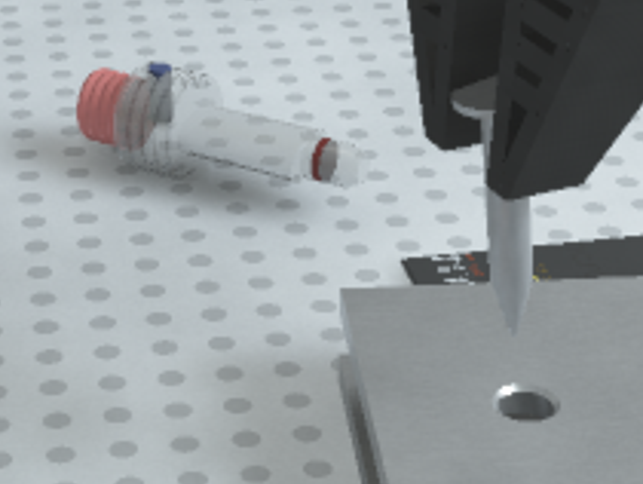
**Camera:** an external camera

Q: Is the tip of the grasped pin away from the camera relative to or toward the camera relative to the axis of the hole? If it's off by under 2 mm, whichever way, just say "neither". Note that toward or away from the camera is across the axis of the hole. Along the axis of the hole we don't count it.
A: neither
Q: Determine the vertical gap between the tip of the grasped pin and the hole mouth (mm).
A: 11 mm
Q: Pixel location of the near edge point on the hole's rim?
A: (524, 418)
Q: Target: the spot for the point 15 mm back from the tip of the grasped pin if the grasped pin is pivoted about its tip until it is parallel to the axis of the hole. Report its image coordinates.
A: (525, 233)
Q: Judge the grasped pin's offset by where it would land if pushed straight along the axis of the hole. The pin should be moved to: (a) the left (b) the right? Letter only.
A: b
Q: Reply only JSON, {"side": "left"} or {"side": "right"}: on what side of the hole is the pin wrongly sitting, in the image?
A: {"side": "left"}
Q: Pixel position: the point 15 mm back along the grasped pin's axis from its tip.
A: (509, 232)
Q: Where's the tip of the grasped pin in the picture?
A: (514, 335)
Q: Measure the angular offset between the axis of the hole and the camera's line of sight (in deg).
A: 58 degrees
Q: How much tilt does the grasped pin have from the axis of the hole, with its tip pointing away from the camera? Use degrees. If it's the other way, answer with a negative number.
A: -1
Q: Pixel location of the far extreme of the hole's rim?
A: (527, 387)
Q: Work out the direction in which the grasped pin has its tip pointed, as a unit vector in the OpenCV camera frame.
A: [0.12, 0.77, 0.63]
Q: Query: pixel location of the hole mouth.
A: (526, 402)
